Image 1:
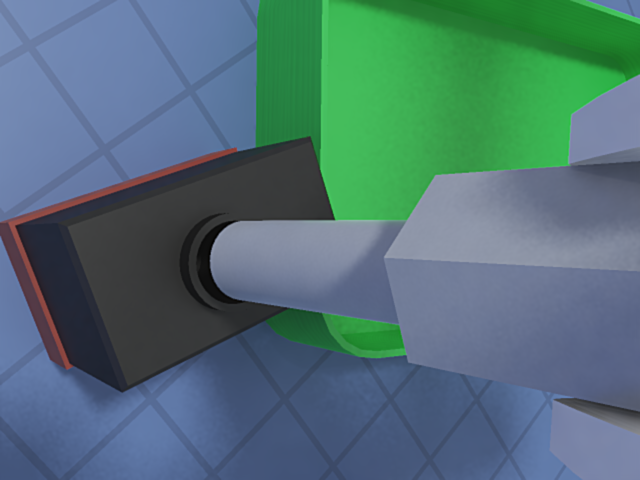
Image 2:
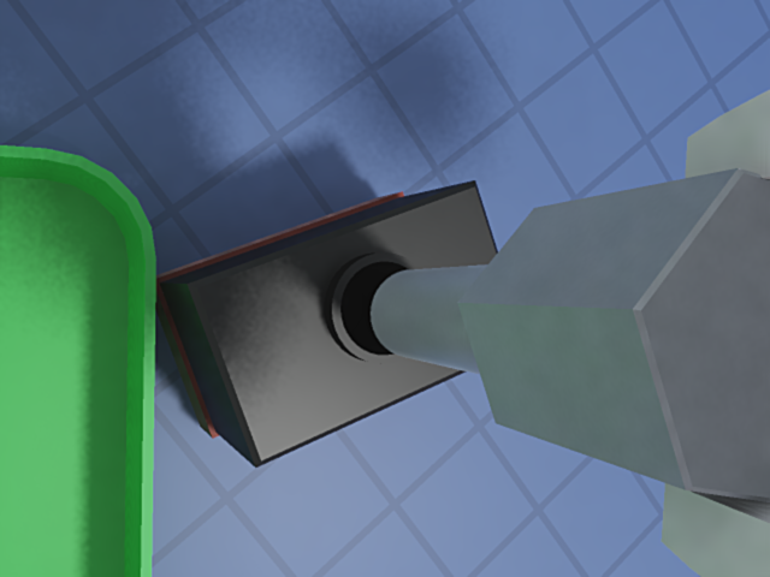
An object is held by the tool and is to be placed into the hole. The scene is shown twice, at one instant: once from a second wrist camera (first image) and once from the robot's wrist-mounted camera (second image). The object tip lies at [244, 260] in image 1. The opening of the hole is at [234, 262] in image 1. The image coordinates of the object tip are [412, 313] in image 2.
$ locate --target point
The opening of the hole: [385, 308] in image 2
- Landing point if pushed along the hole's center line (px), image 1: [226, 259]
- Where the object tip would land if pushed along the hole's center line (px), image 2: [395, 311]

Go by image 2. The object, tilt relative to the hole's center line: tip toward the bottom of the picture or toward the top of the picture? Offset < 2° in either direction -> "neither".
neither
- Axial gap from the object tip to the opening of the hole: 10.2 mm
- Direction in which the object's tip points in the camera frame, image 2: [-0.31, 0.00, 0.95]
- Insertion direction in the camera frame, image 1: [-0.57, 0.00, 0.82]

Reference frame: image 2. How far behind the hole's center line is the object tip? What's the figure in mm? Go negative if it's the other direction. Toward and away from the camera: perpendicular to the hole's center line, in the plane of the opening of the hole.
2.6

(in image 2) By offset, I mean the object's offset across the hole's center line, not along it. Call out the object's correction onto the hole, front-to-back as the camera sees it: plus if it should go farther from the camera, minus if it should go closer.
-2.6 mm
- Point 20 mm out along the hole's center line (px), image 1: [274, 265]

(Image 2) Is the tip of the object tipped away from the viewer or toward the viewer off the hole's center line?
Away
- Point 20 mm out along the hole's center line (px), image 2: [421, 311]
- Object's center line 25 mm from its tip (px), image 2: [456, 317]

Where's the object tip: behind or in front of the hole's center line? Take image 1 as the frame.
In front

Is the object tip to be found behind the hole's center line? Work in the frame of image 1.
No
